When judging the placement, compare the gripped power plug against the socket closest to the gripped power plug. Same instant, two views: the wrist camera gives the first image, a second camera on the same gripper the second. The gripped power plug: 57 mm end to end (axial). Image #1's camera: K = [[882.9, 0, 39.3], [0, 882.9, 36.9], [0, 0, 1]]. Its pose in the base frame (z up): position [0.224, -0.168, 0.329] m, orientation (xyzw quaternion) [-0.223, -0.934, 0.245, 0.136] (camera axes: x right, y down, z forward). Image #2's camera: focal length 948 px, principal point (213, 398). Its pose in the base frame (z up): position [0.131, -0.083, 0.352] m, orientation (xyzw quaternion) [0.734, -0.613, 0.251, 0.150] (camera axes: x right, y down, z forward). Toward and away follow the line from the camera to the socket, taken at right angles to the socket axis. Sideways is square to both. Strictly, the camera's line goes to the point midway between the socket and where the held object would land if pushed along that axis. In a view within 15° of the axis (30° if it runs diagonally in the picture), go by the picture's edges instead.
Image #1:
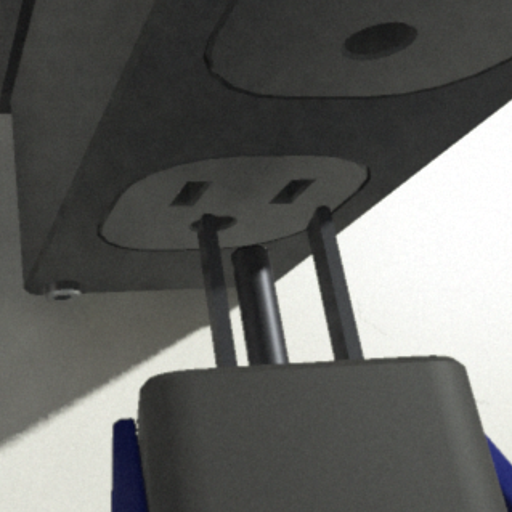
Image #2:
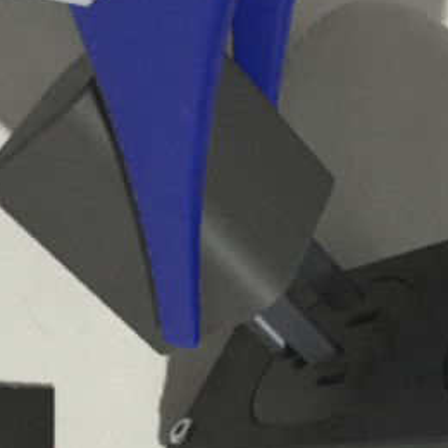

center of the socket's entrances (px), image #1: (227, 208)
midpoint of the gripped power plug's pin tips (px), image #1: (255, 233)
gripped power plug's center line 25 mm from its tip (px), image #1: (296, 464)
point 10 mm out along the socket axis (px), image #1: (243, 288)
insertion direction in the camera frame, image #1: [-0.08, -0.85, 0.51]
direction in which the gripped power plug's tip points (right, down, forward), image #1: [-0.04, -0.84, 0.53]
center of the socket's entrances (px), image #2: (326, 351)
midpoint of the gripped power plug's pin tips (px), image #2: (317, 341)
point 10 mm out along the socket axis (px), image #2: (287, 314)
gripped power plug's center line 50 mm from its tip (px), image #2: (101, 117)
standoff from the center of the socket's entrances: 4.3 mm
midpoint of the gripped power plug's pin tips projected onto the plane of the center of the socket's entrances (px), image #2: (333, 356)
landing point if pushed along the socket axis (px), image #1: (248, 199)

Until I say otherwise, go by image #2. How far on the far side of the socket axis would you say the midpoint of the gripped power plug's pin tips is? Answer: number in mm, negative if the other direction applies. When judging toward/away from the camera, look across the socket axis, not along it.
-3.3

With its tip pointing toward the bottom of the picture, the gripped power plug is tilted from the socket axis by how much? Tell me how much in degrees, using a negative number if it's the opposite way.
3

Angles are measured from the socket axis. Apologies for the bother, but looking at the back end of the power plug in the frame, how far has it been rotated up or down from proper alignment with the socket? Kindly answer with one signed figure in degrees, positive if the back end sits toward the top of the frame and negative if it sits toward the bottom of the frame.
+3°

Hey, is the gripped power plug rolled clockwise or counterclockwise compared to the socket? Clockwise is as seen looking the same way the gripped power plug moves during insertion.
counterclockwise

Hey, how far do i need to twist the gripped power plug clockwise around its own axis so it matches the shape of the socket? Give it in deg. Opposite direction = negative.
13
